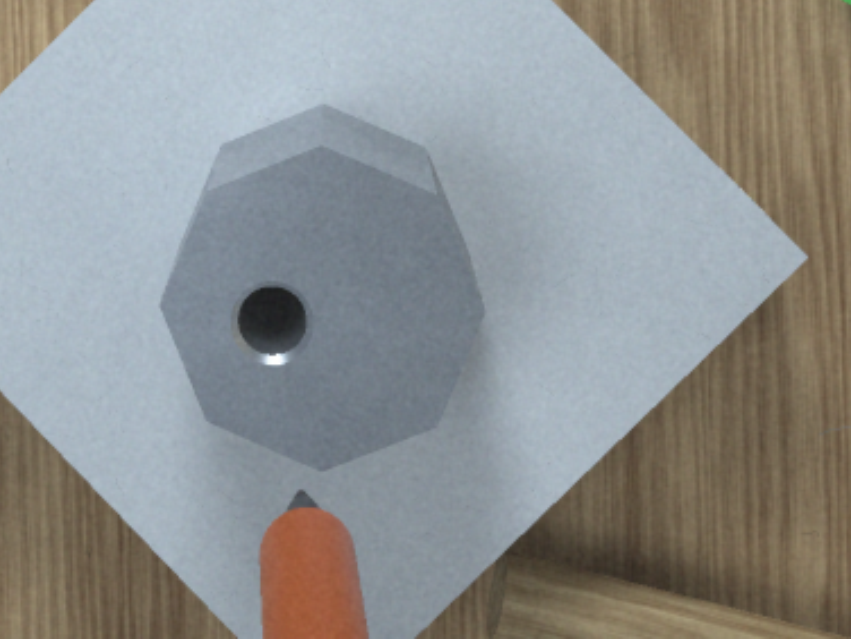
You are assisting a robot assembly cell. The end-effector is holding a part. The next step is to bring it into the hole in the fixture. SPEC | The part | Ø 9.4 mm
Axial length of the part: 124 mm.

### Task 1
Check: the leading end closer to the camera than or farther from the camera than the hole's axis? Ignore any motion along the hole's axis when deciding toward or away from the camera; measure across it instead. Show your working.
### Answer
Leading end at (301, 494), hole at (272, 323)
Gap along the axis ≈ 83.0 mm
Pushed straight in, it lands at (312, 270)
Its miss has a component of 56.9 px closer to the camera
Scale that way ≈ 6.46 px/mm
Offset = 56.9 / 6.46 = 8.8 mm
=> Closer
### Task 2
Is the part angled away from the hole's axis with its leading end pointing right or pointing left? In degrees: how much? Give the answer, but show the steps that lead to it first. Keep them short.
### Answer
Leading end at (301, 494)
20 mm back along its center line: (310, 583)
If it were straight, that would be at (296, 582)
The difference has a component of 13.4 px right
At about 10.61 px/mm, that's 13.4 / 10.61 = 1.3 mm
Its tail end leans asin(1.3 / 20) = 4° that way, so its leading end points left
=> Left, 4°
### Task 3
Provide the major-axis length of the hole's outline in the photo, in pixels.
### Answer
70 px
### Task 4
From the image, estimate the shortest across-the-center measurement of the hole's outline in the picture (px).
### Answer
68 px
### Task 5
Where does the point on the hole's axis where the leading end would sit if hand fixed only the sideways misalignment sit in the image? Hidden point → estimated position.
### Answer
(242, 570)
